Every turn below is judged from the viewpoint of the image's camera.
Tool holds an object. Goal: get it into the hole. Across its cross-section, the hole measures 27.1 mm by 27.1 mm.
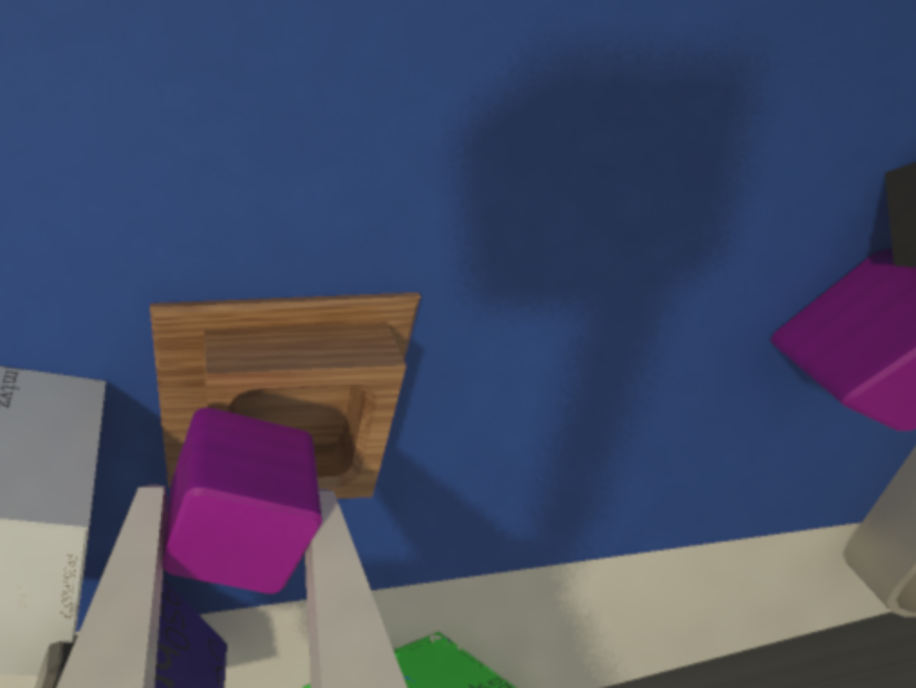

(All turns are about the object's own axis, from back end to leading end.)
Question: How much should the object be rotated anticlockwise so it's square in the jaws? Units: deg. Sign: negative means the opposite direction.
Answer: 16

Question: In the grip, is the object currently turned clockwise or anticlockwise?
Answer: Clockwise
